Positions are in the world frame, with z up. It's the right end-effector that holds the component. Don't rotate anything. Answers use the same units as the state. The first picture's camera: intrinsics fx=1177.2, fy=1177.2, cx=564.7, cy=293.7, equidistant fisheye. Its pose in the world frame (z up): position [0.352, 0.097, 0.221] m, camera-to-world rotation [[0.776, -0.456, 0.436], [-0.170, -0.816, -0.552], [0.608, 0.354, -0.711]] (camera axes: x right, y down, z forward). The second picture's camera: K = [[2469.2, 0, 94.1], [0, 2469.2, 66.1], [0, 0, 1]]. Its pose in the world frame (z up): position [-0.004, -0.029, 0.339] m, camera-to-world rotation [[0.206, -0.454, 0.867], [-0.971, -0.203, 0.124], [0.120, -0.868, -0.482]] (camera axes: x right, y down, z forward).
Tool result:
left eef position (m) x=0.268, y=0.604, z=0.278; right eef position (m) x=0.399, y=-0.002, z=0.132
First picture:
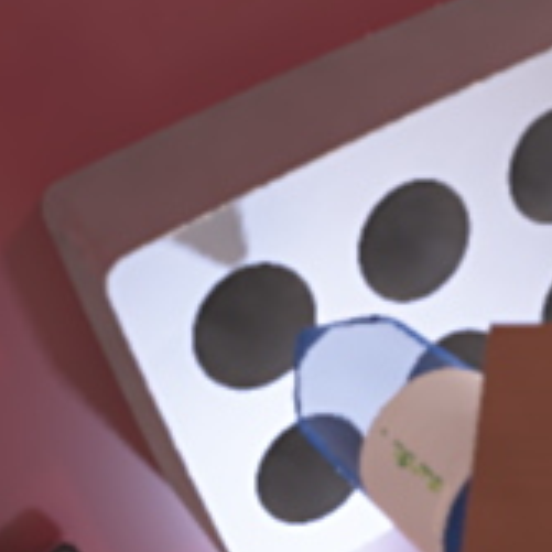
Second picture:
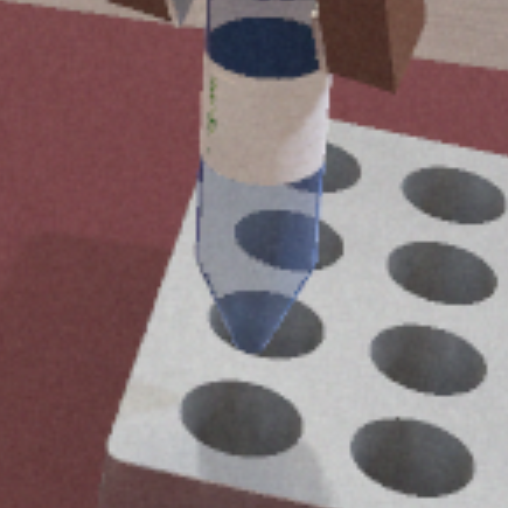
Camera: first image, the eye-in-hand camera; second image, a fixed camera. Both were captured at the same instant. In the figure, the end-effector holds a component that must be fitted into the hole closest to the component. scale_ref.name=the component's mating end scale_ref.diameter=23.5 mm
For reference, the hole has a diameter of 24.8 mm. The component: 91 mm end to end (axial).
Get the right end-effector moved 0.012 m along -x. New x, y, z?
x=0.387, y=-0.002, z=0.132
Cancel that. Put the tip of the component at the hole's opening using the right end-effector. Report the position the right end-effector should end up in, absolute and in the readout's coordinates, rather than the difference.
x=0.395, y=-0.003, z=0.117
